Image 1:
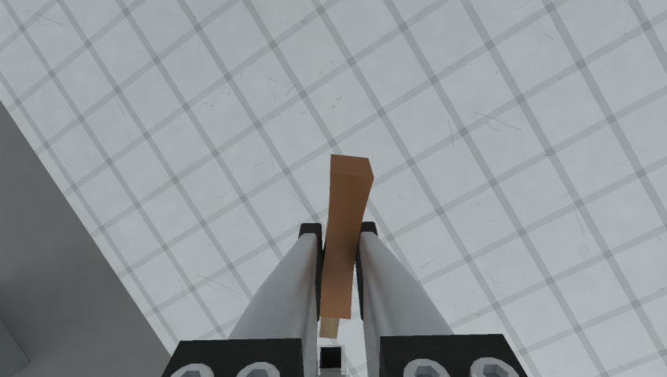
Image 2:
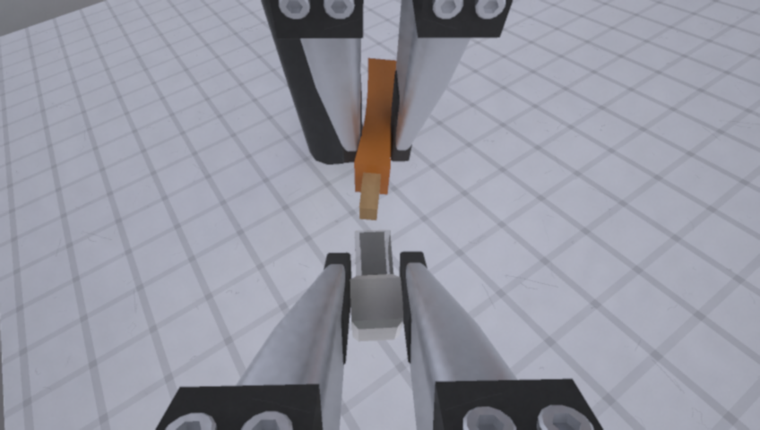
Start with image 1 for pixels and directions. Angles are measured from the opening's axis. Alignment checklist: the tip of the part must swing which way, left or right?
right
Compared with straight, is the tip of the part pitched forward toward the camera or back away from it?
The tip is pitched back away from the camera.
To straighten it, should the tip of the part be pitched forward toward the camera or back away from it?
The tip should be pitched forward toward the camera.
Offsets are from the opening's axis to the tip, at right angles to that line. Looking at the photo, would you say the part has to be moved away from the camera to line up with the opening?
No
